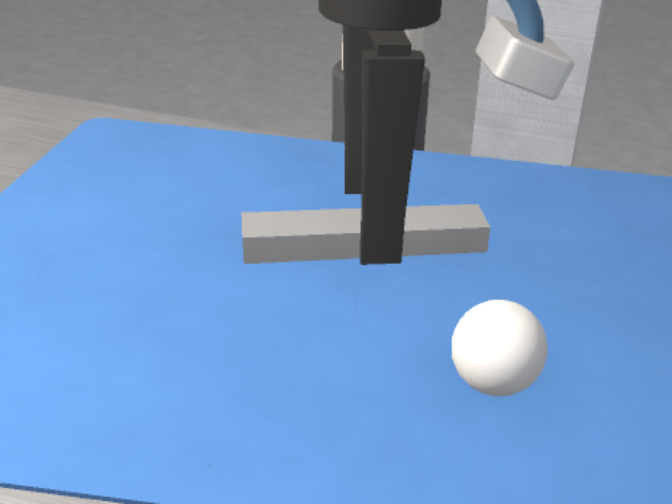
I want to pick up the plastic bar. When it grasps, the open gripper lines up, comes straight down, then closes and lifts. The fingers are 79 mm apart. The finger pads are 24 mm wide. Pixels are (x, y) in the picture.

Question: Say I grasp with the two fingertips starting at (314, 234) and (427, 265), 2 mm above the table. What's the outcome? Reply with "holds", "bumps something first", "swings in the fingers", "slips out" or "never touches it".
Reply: bumps something first
